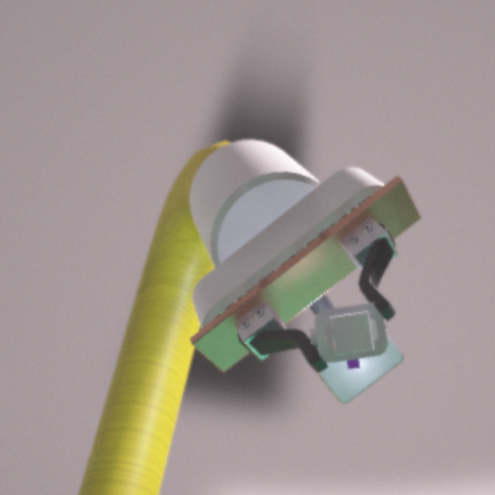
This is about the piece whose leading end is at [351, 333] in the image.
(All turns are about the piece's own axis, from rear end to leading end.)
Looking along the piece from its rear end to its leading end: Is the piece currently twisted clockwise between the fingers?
No
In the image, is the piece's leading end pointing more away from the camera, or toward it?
Toward
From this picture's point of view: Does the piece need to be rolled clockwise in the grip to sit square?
No
